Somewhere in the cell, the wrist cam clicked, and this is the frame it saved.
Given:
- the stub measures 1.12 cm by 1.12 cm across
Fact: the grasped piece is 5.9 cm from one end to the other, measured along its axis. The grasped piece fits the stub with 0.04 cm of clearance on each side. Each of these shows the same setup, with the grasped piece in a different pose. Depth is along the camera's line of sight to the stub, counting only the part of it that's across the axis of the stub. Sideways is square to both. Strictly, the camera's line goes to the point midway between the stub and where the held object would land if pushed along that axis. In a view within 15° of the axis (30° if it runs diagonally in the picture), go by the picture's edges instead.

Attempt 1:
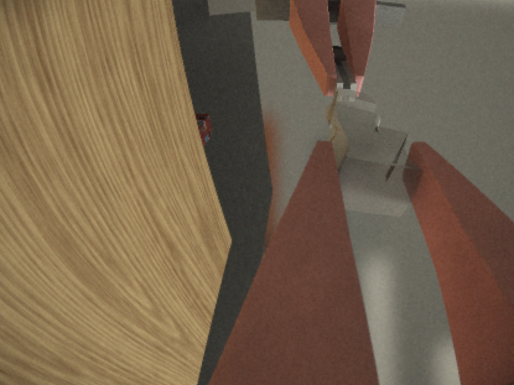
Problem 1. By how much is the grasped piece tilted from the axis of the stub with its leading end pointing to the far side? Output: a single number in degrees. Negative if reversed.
0.0
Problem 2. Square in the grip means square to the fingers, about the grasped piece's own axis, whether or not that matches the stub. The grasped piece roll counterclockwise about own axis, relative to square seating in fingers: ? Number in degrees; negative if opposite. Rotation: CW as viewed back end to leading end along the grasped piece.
-12.8
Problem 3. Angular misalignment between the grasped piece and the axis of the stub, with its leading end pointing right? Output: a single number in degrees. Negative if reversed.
0.0
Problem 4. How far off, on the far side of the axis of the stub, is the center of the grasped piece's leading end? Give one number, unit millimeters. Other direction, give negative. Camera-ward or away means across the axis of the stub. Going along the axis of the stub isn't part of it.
-3

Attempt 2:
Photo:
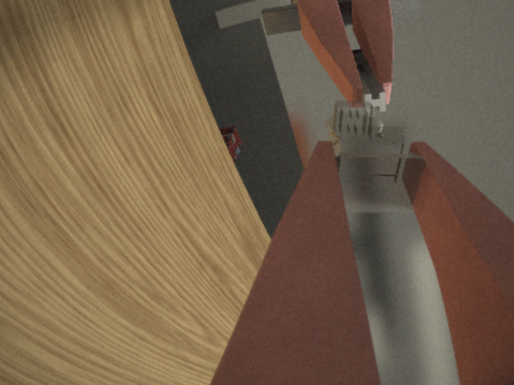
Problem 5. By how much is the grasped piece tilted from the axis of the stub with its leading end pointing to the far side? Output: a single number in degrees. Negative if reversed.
7.5
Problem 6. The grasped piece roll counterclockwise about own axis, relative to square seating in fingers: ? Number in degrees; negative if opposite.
-0.1

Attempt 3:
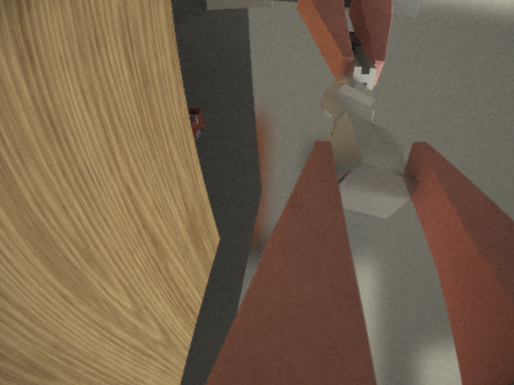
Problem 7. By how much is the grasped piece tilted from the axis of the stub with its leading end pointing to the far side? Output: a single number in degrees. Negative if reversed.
-9.5
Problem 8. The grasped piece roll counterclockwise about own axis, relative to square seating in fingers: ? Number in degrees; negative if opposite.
-27.8
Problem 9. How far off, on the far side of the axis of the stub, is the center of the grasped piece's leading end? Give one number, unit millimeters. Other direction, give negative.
1

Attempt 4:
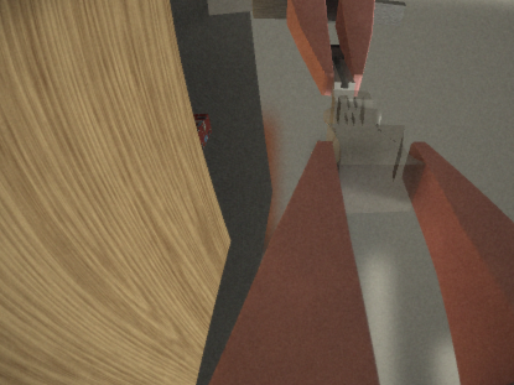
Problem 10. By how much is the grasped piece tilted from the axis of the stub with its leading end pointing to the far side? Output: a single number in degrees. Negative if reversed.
0.0
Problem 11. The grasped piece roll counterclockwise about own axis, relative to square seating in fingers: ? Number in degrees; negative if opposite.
0.0
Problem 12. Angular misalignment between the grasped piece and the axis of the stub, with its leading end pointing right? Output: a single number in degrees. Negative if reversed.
0.0
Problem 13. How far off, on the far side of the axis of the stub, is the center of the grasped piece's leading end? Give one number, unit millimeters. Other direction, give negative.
0

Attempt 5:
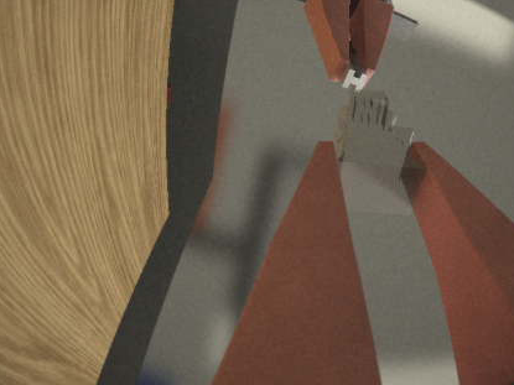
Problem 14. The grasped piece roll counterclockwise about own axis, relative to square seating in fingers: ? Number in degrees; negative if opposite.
0.1
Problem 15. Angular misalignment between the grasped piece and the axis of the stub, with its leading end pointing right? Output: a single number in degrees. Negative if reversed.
7.6
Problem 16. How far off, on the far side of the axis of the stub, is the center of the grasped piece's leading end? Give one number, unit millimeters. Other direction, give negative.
3

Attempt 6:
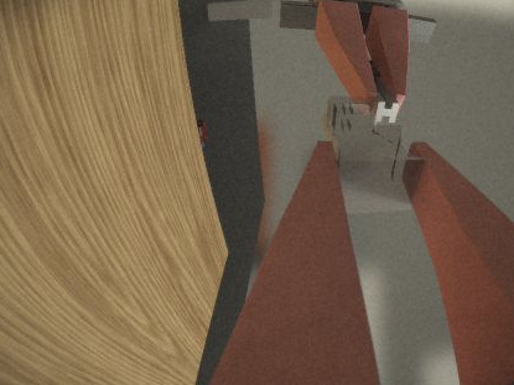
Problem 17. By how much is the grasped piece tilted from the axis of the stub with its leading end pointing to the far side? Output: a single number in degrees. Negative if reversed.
1.4
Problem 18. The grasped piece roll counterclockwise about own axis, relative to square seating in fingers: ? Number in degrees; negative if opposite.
0.0
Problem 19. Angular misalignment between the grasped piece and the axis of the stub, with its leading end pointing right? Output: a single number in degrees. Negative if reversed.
-3.0
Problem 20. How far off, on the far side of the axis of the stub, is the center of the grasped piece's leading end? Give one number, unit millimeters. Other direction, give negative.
-11

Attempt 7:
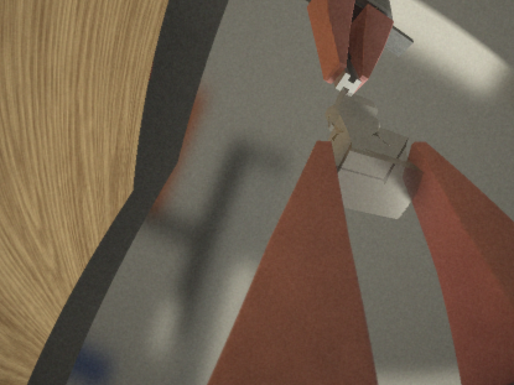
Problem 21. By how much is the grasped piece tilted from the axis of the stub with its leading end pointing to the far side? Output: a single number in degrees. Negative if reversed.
3.0
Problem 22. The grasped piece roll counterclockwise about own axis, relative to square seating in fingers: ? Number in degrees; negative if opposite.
-17.4

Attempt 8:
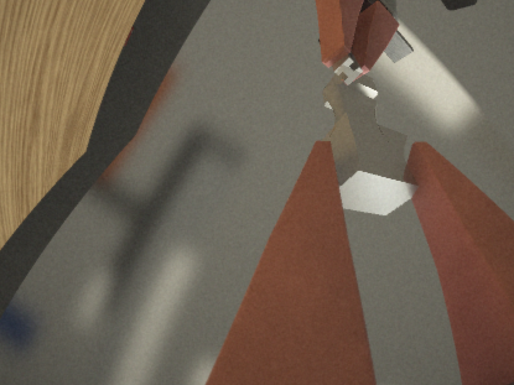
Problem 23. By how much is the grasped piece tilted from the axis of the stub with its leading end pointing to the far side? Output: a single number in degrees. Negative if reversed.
-15.1
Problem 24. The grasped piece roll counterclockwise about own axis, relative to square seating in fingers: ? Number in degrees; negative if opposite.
-25.5
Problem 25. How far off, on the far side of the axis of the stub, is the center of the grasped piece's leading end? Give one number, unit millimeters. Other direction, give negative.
-3
